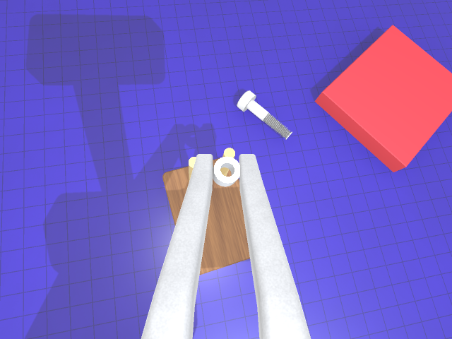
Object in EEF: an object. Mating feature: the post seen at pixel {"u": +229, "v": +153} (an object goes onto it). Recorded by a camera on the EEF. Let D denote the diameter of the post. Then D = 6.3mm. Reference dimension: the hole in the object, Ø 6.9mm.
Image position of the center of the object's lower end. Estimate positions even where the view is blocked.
x=224, y=174
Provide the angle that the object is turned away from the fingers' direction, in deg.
60.3°
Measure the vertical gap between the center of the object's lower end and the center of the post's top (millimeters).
11 mm
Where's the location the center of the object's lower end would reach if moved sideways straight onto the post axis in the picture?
x=232, y=146
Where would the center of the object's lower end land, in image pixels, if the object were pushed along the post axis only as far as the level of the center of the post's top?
x=222, y=179
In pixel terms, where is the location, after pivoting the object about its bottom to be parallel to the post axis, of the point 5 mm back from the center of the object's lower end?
x=225, y=171
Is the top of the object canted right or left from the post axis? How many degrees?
Right, 3.5°
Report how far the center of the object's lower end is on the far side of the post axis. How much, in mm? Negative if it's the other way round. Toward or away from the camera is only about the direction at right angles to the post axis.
-16
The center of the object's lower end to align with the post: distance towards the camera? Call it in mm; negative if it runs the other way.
-16
